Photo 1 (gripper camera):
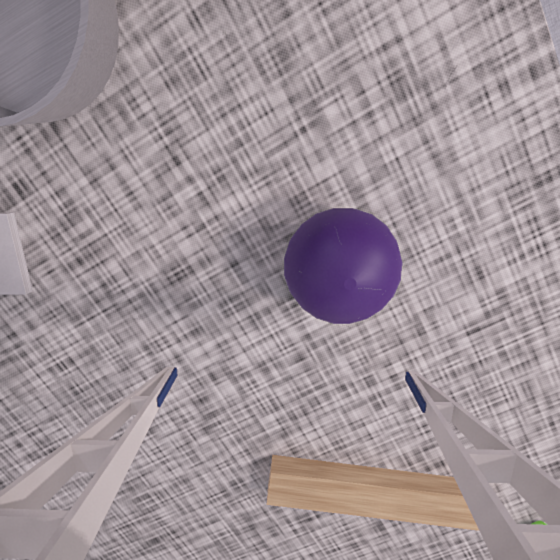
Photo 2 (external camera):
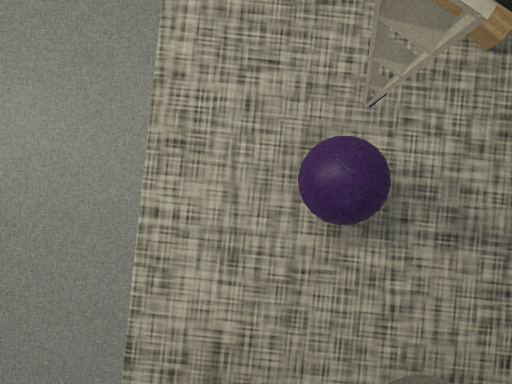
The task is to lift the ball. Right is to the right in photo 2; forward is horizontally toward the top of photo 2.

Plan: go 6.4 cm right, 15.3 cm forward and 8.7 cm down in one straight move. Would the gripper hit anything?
Yes
